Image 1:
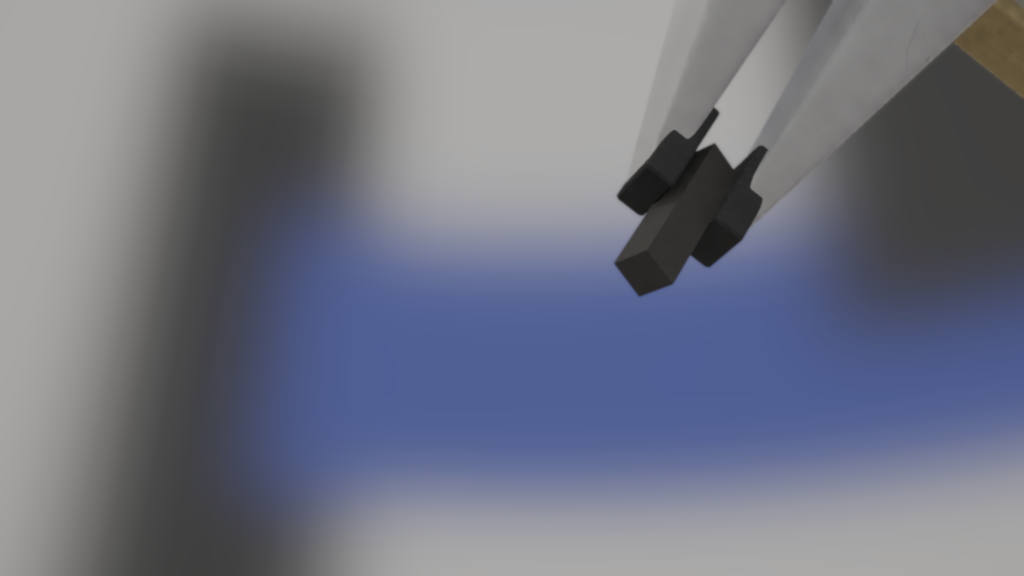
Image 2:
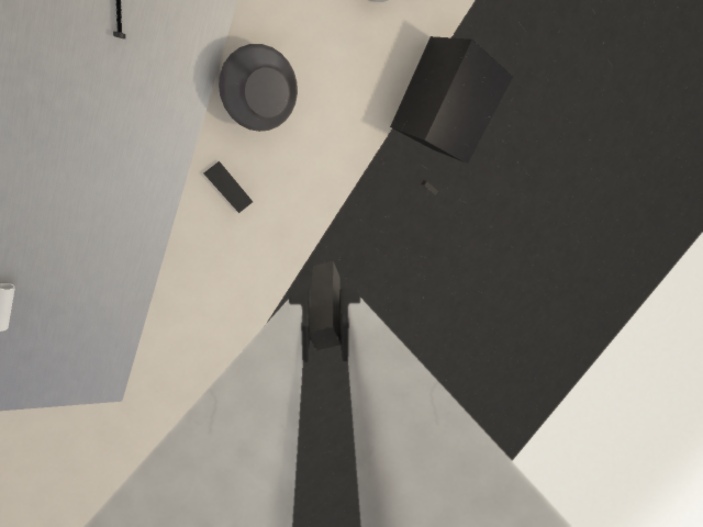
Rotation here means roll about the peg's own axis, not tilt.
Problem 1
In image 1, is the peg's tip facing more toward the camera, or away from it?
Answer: toward
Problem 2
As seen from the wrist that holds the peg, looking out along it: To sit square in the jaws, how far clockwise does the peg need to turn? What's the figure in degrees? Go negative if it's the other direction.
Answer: 19
